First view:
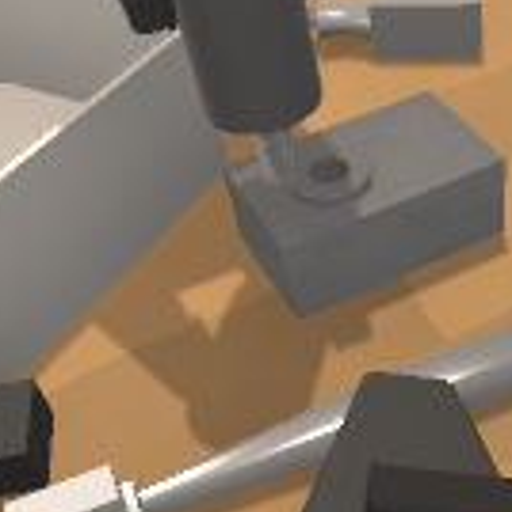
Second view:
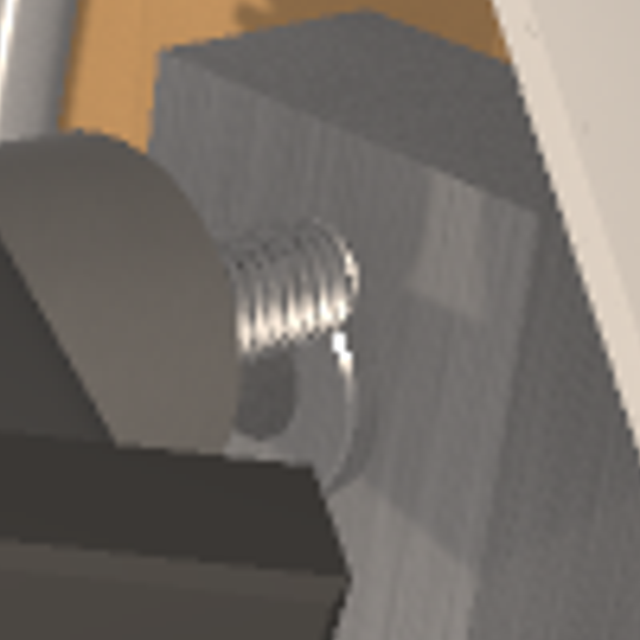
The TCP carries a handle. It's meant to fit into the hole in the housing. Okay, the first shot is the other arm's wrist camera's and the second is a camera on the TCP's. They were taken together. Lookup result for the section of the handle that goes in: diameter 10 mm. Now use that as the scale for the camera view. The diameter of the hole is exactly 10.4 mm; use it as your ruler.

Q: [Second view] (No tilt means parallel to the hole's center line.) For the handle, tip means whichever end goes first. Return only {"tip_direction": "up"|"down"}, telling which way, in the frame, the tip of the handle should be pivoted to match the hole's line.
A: {"tip_direction": "up"}
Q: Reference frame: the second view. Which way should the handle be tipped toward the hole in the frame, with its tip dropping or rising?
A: rising
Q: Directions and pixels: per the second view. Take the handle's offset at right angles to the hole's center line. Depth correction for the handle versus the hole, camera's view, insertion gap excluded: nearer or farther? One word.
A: farther
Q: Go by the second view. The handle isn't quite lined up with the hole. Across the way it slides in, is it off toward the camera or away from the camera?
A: toward
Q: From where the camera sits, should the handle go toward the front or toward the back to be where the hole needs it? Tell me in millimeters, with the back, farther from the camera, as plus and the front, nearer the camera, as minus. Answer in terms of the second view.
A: +10.2 mm
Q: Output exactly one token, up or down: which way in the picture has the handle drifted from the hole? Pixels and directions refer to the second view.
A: up
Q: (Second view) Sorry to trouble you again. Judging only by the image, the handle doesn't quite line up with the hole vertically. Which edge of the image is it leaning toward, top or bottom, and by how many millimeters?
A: Top, 5.7 mm
